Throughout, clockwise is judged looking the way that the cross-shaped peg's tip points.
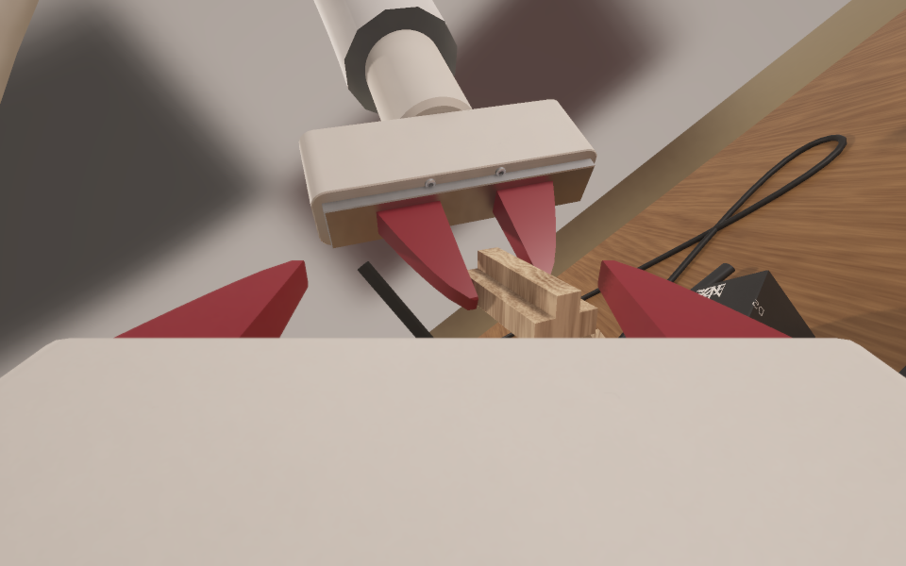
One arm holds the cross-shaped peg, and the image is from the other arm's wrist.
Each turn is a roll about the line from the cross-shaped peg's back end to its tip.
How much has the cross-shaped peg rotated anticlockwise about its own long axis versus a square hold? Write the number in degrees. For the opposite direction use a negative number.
+5

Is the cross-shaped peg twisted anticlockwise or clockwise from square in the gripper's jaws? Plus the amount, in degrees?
Anticlockwise, 5°
